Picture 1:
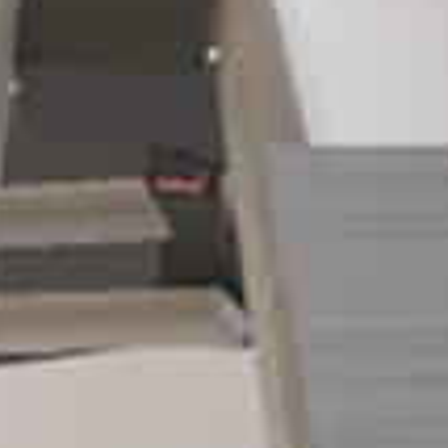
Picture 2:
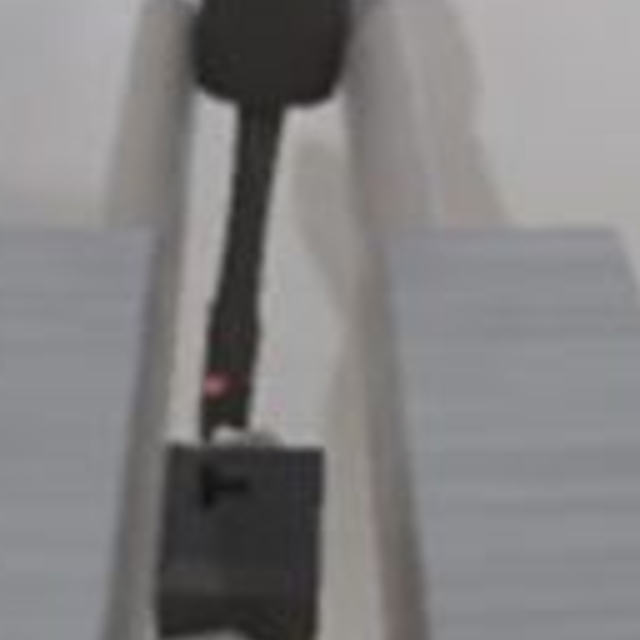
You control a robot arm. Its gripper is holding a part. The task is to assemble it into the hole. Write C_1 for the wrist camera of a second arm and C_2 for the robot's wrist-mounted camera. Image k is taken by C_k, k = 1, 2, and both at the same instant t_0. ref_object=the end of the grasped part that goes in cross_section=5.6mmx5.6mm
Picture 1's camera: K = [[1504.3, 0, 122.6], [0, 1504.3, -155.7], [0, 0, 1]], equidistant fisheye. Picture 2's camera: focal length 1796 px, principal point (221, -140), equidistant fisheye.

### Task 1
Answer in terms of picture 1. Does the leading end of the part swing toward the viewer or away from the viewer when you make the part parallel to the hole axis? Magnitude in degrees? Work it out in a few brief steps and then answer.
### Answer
Leading end at (172, 134)
50 mm back along its center line: (206, 263)
If it were straight, that would be at (179, 288)
The difference has a component of 22.1 px away from the viewer
At about 6.13 px/mm, that's 22.1 / 6.13 = 3.6 mm
Its tail end leans asin(3.6 / 50) = 4° that way, so its leading end points toward the viewer
=> Away, 4°

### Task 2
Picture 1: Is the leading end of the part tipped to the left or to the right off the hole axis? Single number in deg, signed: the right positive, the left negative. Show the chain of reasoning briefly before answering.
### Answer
Leading end at (172, 134)
50 mm back along its center line: (206, 263)
If it were straight, that would be at (179, 288)
The difference has a component of 28.8 px to the right
At about 6.71 px/mm, that's 28.8 / 6.71 = 4.3 mm
Its tail end leans asin(4.3 / 50) = 5° that way, so its leading end points to the left
=> -5

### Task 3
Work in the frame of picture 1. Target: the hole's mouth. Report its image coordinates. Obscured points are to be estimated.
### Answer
(146, 101)

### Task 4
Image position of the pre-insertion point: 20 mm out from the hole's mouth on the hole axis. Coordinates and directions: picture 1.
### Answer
(151, 176)

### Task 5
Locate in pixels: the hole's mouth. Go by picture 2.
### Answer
(222, 485)

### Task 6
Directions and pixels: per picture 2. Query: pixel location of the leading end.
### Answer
(223, 424)

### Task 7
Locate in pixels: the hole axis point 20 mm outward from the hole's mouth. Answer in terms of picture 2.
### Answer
(219, 381)

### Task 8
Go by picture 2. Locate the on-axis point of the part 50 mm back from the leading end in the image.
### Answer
(263, 78)

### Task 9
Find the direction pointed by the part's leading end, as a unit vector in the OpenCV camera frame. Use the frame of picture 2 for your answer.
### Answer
[-0.07, 0.84, 0.54]

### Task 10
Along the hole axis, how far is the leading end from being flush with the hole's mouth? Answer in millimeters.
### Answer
8.0 mm

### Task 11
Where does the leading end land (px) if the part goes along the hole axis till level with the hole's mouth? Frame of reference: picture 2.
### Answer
(224, 464)

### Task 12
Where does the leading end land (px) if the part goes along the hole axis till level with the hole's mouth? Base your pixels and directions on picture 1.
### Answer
(171, 102)
